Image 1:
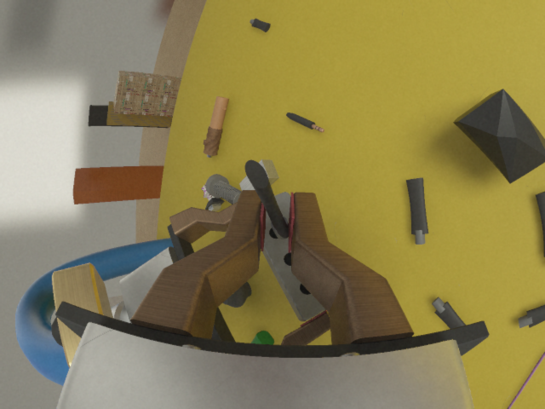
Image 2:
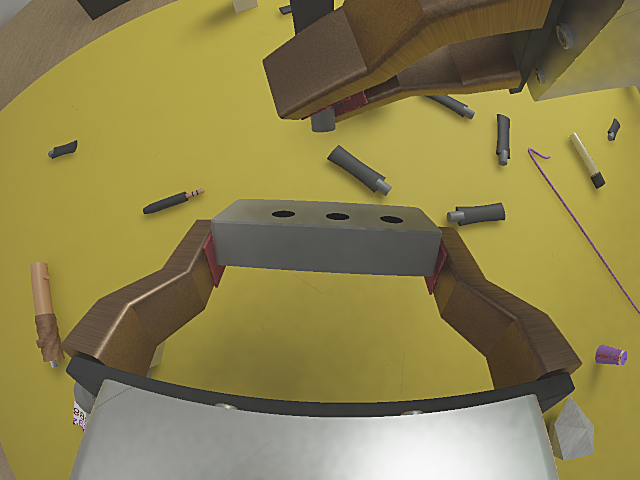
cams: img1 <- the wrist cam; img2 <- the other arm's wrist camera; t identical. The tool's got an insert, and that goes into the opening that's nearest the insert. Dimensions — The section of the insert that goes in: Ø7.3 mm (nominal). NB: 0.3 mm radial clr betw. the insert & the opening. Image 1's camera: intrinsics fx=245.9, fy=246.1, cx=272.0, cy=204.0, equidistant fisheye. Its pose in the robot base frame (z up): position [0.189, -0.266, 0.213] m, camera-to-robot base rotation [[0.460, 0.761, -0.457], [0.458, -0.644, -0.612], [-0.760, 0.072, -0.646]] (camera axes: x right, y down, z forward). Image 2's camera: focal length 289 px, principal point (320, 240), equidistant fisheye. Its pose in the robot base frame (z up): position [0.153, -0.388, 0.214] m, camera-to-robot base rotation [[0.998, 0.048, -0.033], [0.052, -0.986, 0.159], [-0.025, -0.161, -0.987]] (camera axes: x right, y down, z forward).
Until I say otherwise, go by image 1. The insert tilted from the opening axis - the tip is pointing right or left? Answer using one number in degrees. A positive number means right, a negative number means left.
+13

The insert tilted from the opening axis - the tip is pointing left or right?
right

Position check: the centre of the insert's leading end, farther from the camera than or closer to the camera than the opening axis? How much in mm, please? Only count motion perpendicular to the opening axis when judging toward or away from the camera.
farther, 3 mm

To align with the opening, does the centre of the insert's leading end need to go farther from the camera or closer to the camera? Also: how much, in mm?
closer, 3 mm
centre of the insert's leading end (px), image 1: (283, 232)
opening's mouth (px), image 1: (290, 259)
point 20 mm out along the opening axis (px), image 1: (293, 246)
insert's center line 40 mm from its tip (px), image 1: (260, 182)
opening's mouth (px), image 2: (337, 216)
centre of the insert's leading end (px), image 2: (323, 130)
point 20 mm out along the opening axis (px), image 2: (340, 157)
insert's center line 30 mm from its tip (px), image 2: (315, 33)
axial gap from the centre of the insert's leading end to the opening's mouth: 29 mm
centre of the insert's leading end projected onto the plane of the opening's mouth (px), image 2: (320, 218)
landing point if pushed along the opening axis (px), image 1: (281, 253)

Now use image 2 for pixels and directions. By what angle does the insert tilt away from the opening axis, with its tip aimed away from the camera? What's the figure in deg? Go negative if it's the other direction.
+12

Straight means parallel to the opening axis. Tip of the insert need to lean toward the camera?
Yes
